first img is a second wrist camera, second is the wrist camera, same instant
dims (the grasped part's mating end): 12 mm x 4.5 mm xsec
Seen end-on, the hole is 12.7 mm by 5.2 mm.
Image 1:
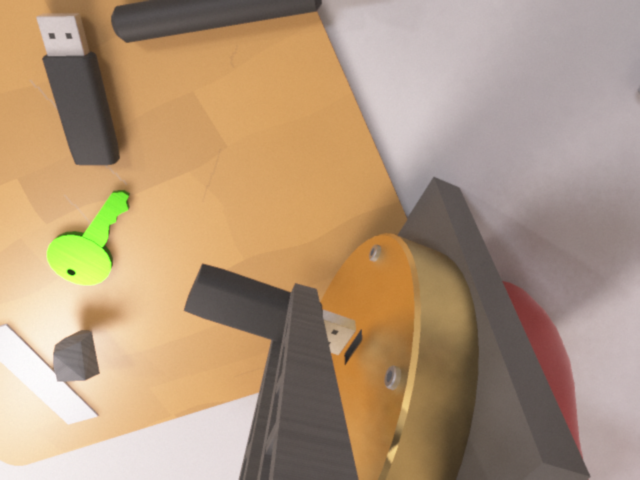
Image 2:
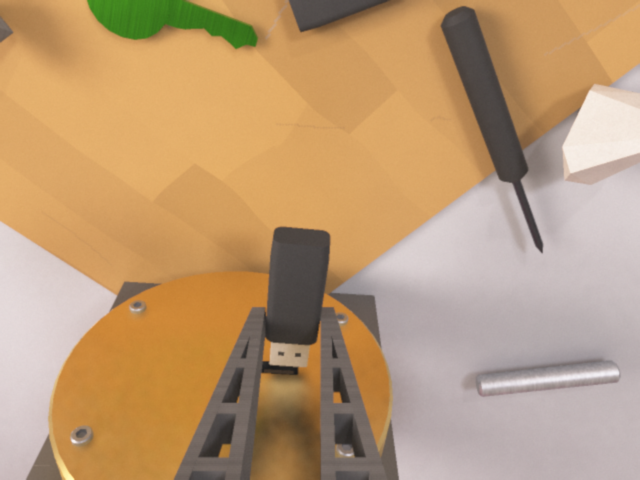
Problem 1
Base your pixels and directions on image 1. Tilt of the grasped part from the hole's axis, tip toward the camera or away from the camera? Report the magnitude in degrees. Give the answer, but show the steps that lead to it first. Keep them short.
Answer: If it were straight, the grasped part would be seen about 71° from end-on
It's seen about 68° from end-on
Its tail end leans 71 - 68 = 3° toward the camera, so its tip points away from the camera
Answer: Away, 3°

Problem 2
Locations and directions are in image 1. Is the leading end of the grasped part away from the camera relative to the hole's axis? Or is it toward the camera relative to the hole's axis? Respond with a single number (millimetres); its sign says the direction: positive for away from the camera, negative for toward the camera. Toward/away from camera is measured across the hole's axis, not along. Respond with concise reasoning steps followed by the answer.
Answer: Image 1: tip at [347, 338], hole at [353, 347]
Image 2: tip at [288, 360], hole at [279, 367]
Let g be the gap along the axis, d the offset away from image 1's camera, and s the offset downward in image 1
s ≈ -2.2 mm
In image 1 it looks 2.6 mm out along the axis: 0.94 g + 0.35 d = 2.6
In image 2 it looks 2.9 mm across the axis (right is positive): -0.65 d - 0.76 s = 2.9
Solving: g = 3.5 mm, d = -1.9 mm
Answer: -1.9

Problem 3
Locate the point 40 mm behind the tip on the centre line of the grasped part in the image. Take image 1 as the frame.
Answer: [224, 297]

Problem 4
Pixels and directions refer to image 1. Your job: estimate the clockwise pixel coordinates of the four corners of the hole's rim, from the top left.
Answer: [361, 328], [362, 340], [344, 366], [344, 353]

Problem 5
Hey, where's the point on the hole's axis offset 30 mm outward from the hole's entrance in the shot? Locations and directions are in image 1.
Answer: [263, 318]

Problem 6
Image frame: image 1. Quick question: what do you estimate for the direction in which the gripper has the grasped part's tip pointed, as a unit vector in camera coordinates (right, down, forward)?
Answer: [0.90, 0.34, 0.26]

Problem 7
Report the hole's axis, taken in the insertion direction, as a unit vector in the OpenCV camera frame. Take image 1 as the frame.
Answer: [0.91, 0.34, 0.23]

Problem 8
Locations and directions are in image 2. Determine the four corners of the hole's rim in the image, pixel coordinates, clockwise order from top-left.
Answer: [260, 360], [298, 362], [298, 375], [258, 373]

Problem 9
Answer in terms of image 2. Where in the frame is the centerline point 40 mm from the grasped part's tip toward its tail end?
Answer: [298, 264]

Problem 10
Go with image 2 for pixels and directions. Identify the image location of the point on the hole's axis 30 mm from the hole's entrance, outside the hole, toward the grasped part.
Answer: [282, 297]

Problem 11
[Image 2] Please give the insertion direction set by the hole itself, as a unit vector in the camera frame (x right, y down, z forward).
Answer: [-0.08, 0.82, 0.56]

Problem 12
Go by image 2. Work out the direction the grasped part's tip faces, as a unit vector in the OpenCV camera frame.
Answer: [-0.11, 0.81, 0.58]

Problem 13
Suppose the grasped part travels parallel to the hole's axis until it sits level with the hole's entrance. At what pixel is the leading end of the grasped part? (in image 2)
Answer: [288, 368]

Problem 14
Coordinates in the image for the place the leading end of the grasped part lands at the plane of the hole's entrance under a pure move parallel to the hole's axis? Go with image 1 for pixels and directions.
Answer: [357, 341]

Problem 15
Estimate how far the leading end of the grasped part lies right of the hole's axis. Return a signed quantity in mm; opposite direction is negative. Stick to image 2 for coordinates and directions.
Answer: 2.9

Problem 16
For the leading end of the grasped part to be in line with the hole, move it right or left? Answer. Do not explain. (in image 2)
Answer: Left
